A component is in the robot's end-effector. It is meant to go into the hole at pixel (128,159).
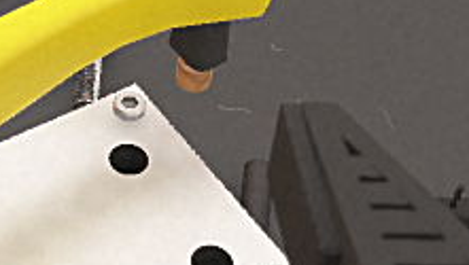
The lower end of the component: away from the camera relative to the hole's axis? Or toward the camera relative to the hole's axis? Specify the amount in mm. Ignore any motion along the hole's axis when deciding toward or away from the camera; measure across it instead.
16.0 mm away

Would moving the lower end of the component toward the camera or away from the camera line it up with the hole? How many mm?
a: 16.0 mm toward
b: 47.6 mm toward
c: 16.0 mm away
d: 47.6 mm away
a

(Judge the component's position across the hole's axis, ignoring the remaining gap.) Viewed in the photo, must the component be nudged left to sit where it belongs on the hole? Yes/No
Yes

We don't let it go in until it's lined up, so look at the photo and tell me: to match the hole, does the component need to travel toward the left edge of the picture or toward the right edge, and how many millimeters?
Toward the left edge, 9.8 mm
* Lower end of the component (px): (192, 79)
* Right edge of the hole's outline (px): (148, 162)
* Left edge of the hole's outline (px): (108, 155)
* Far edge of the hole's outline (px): (131, 144)
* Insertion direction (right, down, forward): [0.00, 0.70, 0.71]
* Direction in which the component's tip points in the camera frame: [0.00, 0.70, 0.71]
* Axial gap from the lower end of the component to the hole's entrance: 8.1 mm
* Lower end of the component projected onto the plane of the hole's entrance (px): (187, 106)
